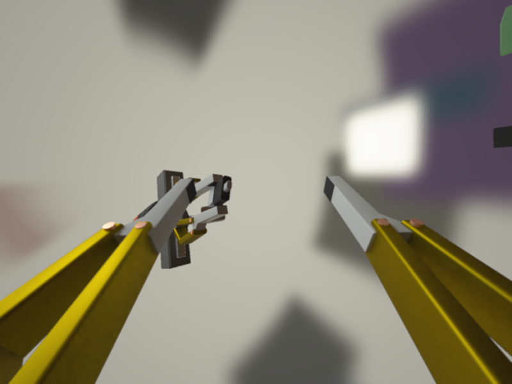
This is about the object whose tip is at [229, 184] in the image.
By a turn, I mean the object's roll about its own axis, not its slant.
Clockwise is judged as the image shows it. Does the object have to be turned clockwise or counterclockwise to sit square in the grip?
Counterclockwise
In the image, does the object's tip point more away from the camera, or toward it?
Toward
